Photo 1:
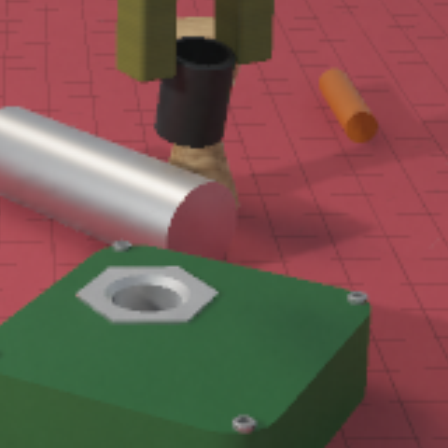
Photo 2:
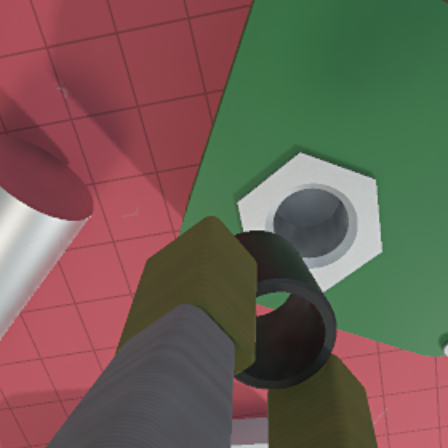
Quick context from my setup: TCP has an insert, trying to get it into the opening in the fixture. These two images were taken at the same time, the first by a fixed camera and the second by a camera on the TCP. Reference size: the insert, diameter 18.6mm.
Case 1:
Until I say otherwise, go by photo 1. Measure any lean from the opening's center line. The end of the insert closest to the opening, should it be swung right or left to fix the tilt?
It should be swung right.
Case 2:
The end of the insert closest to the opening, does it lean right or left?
It leans left.
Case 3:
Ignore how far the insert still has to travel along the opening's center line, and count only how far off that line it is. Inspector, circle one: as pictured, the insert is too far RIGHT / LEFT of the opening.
Right
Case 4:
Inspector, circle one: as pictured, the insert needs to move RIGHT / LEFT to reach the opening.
Left
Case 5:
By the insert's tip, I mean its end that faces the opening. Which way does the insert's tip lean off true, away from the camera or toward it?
Away
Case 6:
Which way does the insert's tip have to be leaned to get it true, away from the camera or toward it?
Toward
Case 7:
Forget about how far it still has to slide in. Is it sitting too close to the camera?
No
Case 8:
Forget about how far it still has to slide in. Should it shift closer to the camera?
Yes
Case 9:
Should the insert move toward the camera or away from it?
toward
